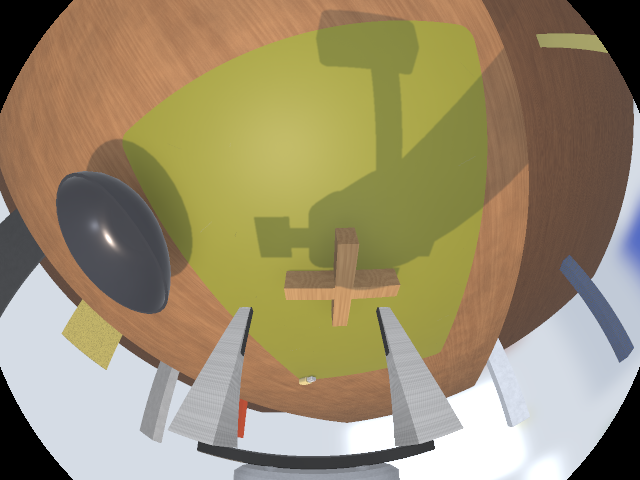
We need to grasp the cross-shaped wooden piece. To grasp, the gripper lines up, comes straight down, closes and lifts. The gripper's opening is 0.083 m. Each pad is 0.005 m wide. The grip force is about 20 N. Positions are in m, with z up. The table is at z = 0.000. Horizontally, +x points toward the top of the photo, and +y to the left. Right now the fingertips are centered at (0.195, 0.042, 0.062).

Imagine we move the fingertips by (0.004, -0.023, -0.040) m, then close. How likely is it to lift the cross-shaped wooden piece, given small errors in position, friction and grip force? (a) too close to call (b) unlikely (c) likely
a

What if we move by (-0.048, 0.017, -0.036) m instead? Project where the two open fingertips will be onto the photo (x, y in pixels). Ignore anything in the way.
(253, 308) and (341, 310)
